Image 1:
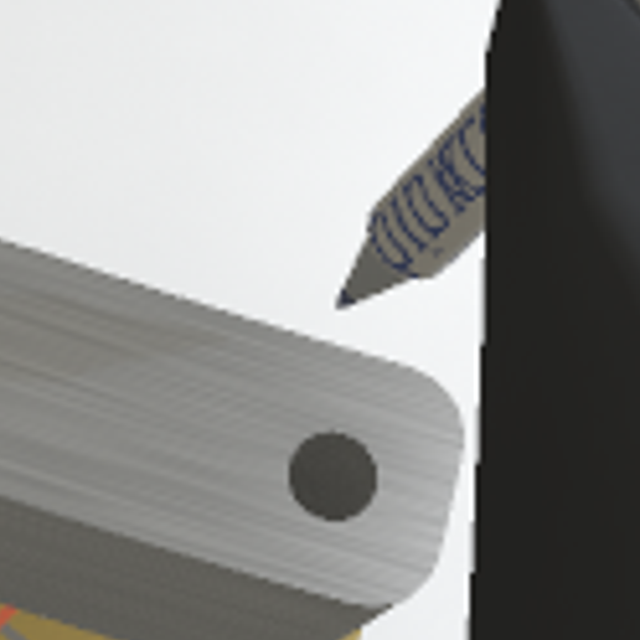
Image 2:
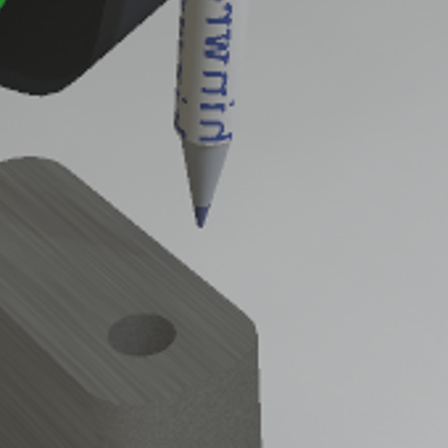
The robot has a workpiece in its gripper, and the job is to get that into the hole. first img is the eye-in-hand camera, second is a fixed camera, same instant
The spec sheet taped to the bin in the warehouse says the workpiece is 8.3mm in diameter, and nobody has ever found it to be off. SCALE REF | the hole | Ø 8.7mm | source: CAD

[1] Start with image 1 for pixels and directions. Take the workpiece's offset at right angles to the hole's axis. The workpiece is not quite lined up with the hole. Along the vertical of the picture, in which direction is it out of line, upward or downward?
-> Upward

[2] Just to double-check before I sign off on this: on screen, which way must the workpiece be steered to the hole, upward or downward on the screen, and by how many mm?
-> Downward, 14.1 mm

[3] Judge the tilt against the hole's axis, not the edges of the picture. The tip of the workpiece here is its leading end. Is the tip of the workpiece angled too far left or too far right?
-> Too far left

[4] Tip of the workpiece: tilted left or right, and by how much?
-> Left by 6°
